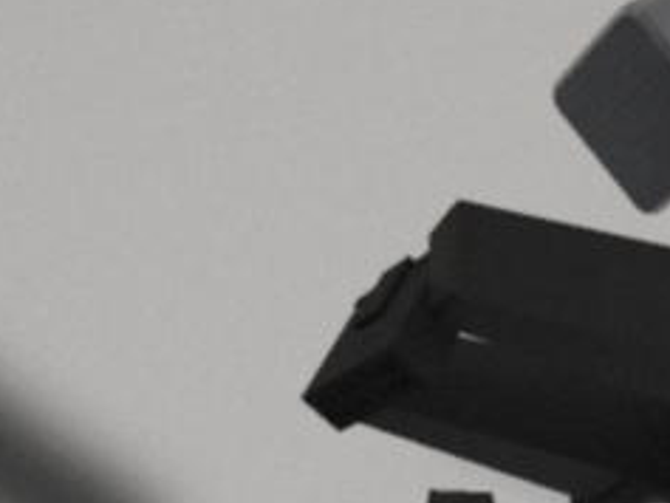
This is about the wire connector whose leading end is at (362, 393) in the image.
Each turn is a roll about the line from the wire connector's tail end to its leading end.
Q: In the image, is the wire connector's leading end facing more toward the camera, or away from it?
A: Toward
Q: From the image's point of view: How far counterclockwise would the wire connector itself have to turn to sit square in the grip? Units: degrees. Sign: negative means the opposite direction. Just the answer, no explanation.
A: 12
